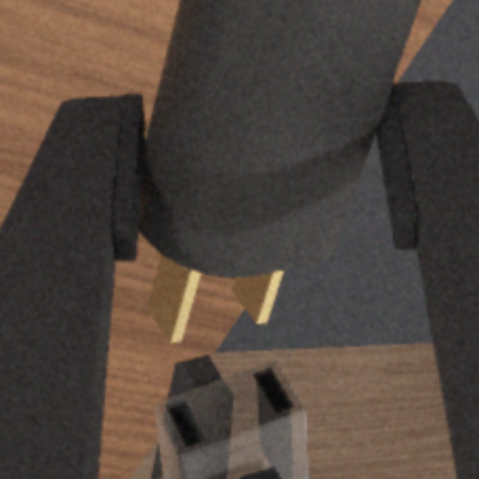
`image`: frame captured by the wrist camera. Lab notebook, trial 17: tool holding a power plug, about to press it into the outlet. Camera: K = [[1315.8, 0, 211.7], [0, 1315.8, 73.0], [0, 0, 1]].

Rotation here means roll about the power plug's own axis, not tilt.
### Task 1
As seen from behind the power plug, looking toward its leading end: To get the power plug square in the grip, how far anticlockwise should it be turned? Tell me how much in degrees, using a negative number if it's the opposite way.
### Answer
-31

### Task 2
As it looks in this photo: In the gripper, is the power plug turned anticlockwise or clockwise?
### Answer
Anticlockwise

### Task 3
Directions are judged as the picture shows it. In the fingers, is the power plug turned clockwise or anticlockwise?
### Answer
Anticlockwise

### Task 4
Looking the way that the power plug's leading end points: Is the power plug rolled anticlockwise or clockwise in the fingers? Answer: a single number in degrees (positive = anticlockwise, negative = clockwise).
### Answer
31
